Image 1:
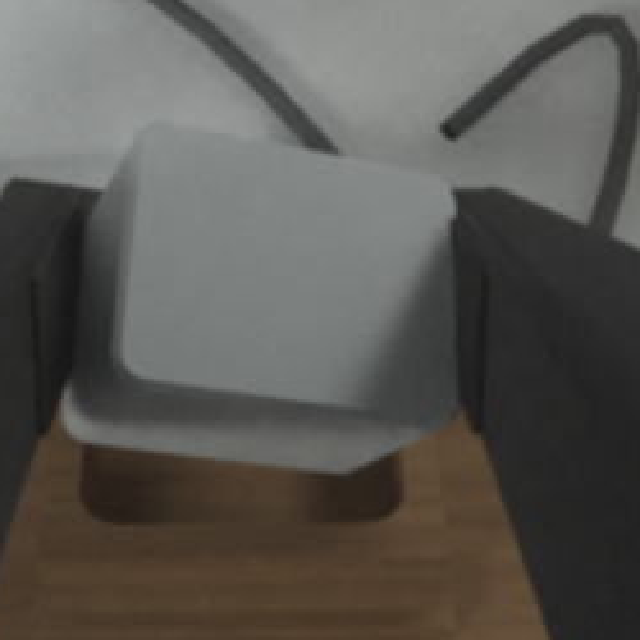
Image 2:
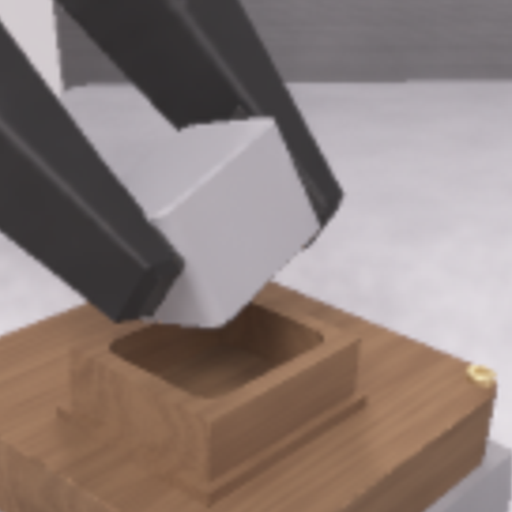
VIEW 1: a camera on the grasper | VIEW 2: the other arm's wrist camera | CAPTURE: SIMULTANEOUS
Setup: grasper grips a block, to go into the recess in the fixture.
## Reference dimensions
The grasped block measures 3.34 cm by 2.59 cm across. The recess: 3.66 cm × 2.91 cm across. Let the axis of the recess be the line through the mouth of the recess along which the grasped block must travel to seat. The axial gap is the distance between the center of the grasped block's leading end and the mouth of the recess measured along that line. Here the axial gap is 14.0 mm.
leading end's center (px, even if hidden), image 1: (222, 341)
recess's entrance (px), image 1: (242, 409)
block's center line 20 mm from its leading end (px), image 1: (285, 283)
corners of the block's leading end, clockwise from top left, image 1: (91, 213), (357, 260), (355, 470), (65, 434)
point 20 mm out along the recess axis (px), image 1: (240, 306)
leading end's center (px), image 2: (228, 274)
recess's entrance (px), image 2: (219, 341)
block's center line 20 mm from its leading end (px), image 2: (183, 184)
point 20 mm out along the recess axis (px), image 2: (223, 248)
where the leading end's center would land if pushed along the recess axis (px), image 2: (225, 338)
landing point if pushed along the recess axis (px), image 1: (225, 410)
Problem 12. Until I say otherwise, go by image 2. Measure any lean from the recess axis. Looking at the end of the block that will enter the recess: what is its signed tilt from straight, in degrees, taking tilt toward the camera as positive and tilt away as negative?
-3°
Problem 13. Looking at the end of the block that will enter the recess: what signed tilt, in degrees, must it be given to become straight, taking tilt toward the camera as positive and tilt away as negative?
3°
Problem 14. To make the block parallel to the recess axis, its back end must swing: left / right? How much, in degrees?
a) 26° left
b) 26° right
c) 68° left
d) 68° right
b
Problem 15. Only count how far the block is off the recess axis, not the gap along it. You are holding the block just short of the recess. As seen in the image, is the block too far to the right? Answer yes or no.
Yes
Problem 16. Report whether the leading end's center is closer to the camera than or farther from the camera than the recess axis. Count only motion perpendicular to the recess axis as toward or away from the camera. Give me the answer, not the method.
farther
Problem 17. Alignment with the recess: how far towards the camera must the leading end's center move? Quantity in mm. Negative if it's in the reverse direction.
1.7
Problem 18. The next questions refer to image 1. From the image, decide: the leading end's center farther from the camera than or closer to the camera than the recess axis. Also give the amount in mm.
closer, 0.1 mm
